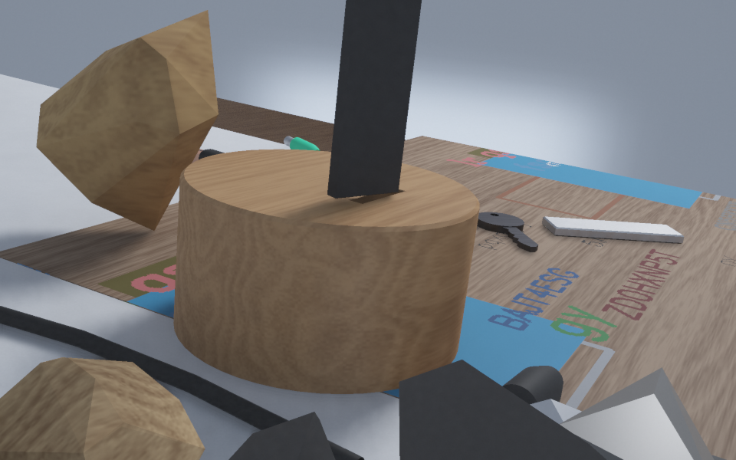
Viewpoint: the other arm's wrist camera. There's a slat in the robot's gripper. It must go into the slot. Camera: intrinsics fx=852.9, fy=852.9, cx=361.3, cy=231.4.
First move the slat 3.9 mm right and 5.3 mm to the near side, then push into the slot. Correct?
Not yet. That move goes the wrong way. Turn the slat 17.8 degrees counterclockwise, as seen from its tail end. Shift the slat 3.9 mm right and 5.3 mm to the far side. Then guide it straight in.
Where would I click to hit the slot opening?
(378, 195)
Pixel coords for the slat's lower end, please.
(363, 193)
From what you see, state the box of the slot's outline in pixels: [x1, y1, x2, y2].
[348, 187, 405, 203]
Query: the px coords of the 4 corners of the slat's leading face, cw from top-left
(327, 195), (389, 189), (398, 192), (335, 198)
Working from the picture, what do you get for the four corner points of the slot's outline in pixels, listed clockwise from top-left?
(348, 199), (392, 187), (405, 190), (362, 203)
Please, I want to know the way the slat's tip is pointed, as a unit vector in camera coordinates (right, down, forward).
[-0.11, 0.95, 0.29]
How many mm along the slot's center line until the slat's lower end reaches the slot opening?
1.3 mm
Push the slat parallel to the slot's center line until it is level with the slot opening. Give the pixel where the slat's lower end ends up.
(362, 198)
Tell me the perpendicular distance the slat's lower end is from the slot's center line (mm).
6.6 mm
